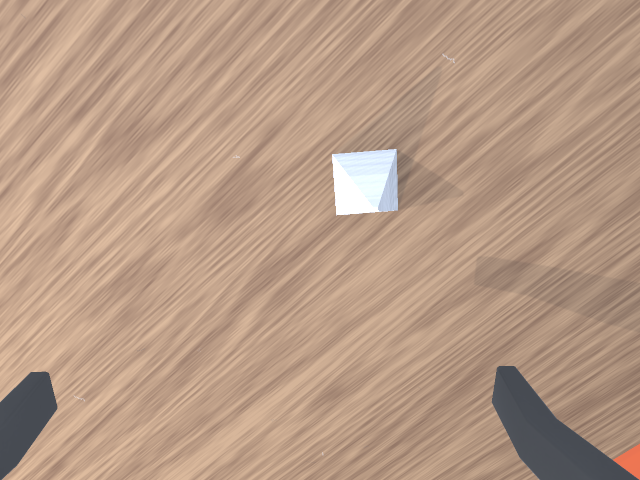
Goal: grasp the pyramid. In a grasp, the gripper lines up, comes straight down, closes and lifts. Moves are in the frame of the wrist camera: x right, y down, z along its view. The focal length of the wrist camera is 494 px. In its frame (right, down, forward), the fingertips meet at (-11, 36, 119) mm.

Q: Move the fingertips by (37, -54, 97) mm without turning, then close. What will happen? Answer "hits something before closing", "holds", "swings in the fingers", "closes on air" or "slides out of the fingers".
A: holds
